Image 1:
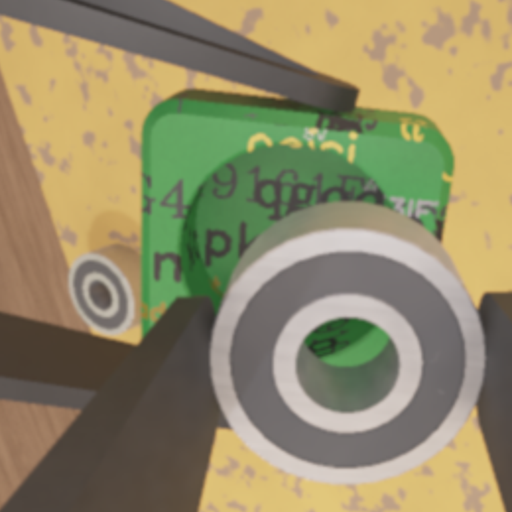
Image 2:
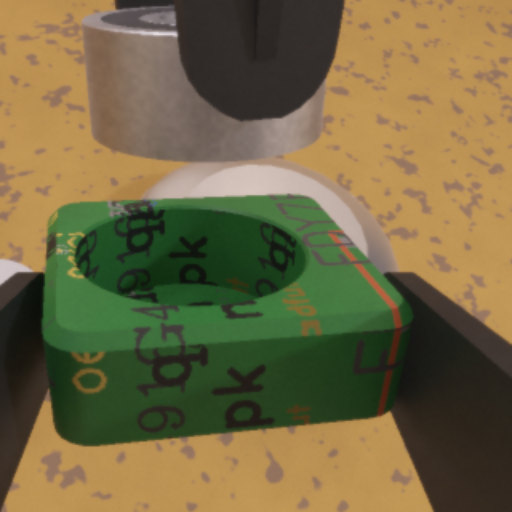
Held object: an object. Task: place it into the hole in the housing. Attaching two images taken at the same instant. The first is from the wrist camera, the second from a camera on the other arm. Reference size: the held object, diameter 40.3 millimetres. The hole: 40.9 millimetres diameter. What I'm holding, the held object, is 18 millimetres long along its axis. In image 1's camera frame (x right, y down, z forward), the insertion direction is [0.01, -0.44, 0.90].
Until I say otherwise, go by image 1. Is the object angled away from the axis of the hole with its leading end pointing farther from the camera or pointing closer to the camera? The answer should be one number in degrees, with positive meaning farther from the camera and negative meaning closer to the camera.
2
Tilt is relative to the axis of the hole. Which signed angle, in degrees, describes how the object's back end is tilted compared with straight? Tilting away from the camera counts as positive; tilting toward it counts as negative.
-2°
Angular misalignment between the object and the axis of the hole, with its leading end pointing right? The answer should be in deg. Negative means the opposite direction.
-1
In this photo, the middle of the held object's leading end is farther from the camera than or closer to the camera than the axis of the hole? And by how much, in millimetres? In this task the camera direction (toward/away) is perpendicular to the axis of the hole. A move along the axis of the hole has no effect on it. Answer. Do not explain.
Farther, 4.4 mm
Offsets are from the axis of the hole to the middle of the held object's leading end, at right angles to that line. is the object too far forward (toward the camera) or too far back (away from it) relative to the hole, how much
too far back, 4.4 mm
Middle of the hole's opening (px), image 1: (291, 259)
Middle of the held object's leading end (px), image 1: (345, 323)
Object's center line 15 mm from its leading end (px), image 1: (347, 358)
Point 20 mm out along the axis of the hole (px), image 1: (284, 297)
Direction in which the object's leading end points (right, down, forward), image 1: [0.00, -0.42, 0.91]
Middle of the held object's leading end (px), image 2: (206, 128)
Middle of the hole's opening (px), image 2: (190, 248)
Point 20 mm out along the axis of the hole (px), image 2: (192, 134)
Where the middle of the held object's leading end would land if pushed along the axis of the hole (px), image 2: (203, 224)
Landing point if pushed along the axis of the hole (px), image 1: (345, 287)
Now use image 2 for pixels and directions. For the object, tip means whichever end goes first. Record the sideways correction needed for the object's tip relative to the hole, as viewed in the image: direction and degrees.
Left, 2°
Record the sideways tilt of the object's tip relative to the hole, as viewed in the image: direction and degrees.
Right, 2°
